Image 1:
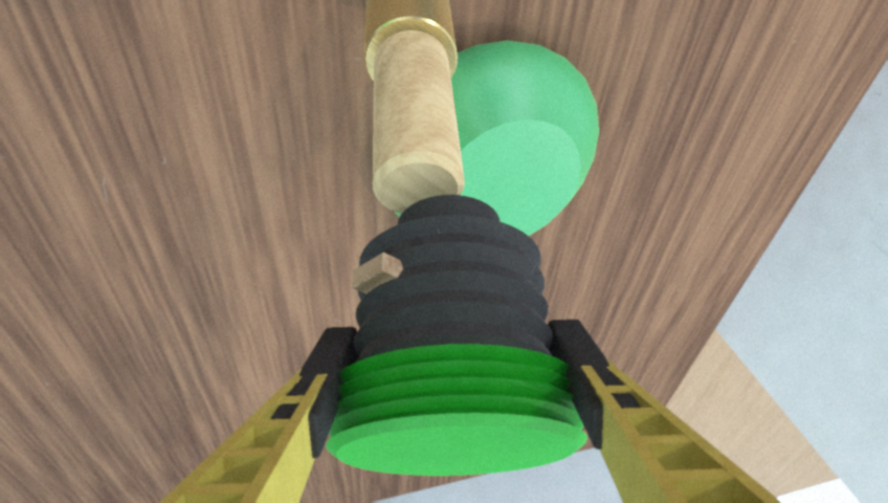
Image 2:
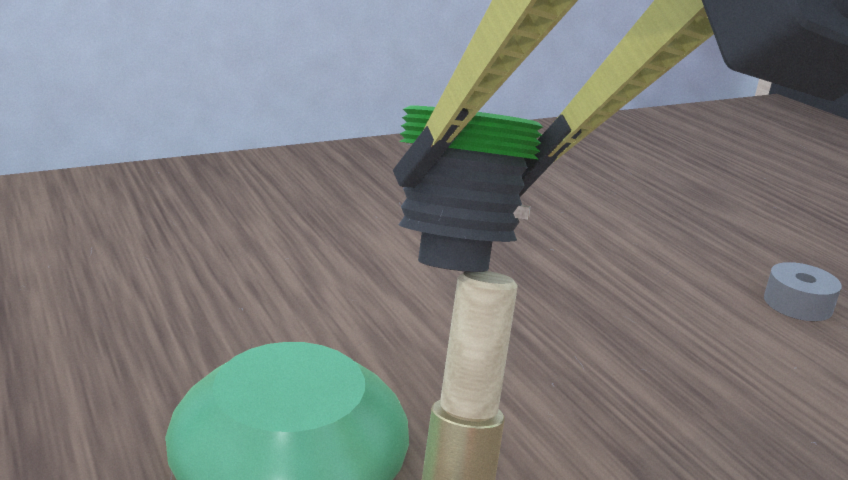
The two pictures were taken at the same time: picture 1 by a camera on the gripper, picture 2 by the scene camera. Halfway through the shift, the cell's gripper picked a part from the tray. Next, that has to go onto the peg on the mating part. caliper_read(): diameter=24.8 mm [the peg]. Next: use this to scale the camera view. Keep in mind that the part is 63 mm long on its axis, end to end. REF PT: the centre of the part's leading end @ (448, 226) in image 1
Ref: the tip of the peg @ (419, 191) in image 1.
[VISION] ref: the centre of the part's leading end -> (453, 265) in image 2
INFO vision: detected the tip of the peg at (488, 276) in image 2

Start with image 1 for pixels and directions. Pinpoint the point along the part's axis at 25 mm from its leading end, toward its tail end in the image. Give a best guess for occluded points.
(451, 303)

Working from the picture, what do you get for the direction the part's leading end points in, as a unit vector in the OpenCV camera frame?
[-0.02, -0.85, 0.53]

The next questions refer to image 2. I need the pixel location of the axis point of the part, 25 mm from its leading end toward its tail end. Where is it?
(461, 206)

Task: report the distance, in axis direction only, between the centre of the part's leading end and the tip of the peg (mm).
1.4

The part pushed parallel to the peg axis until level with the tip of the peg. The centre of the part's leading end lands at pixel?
(452, 268)

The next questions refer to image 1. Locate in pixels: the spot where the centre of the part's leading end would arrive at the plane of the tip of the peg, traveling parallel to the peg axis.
(448, 222)

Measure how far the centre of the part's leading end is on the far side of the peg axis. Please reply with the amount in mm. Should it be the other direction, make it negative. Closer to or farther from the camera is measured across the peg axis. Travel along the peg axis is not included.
14.2

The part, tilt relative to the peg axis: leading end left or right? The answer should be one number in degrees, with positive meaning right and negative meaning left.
3

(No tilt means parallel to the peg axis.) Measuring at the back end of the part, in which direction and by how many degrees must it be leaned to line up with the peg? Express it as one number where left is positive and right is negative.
-3°

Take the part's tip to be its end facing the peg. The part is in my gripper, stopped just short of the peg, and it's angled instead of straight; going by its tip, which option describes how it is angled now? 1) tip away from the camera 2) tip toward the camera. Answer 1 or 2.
2

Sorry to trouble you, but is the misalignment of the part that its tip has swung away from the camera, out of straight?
No

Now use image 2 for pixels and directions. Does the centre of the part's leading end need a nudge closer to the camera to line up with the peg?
Yes
